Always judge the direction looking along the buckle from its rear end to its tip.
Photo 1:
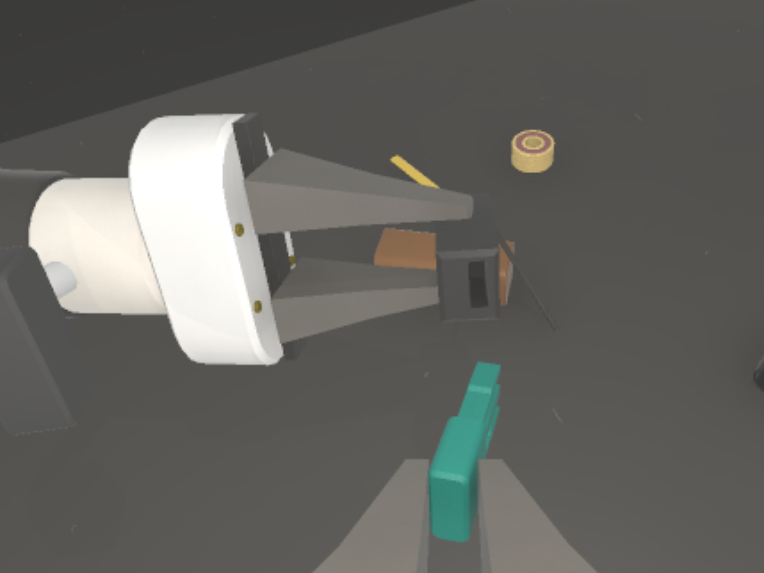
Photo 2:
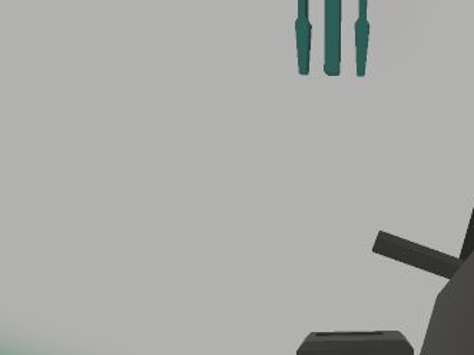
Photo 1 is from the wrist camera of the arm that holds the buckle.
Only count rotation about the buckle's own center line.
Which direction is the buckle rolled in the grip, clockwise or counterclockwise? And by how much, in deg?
Counterclockwise, 0.3 degrees
